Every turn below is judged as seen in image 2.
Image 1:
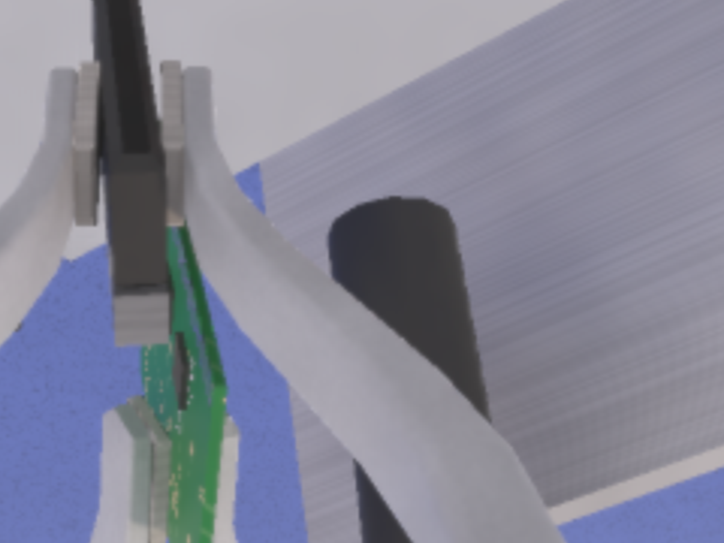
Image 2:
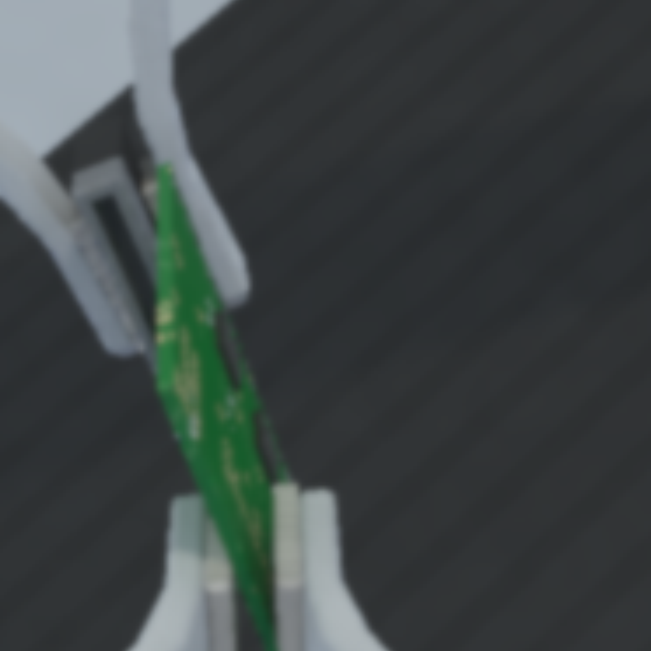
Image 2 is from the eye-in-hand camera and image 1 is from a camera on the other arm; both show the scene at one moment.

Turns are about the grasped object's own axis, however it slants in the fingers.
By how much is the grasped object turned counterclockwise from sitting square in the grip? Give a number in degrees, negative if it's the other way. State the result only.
15

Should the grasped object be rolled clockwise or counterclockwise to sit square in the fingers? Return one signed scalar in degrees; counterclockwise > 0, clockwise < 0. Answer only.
-15
